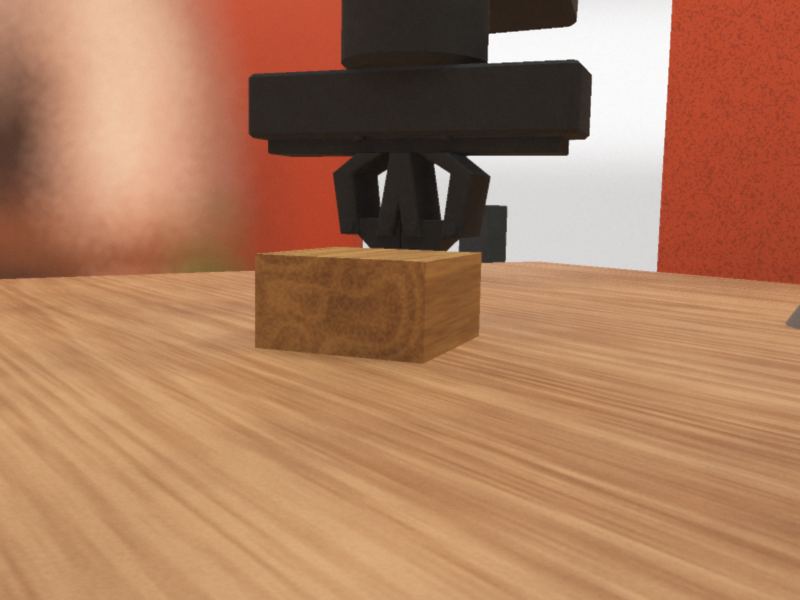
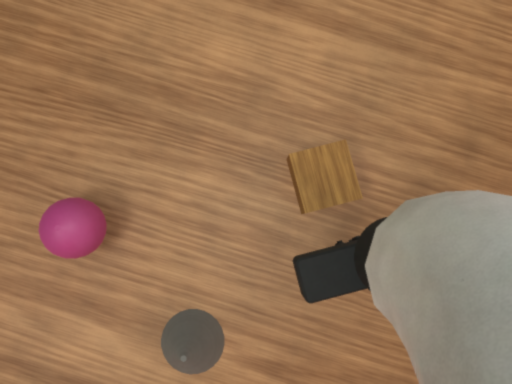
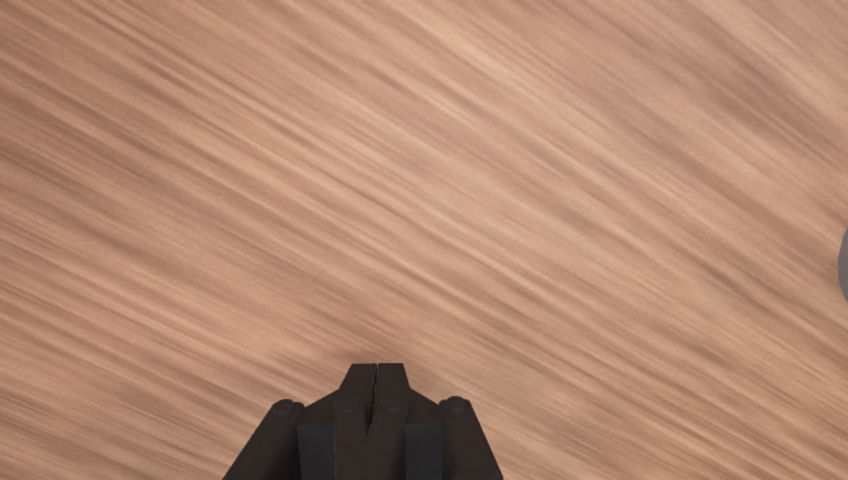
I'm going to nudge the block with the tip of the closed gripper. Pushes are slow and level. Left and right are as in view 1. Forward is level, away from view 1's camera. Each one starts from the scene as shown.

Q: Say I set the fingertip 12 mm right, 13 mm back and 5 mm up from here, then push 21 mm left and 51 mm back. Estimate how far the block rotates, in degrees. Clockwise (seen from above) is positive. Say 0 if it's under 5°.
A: 0

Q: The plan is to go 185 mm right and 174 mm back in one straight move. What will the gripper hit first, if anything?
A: The ball

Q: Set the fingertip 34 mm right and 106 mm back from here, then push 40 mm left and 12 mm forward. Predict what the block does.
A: It slides, and turns clockwise by about 30° (seen from above).

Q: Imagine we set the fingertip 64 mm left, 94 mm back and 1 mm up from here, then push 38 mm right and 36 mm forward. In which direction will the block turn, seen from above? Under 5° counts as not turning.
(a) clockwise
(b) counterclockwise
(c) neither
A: a
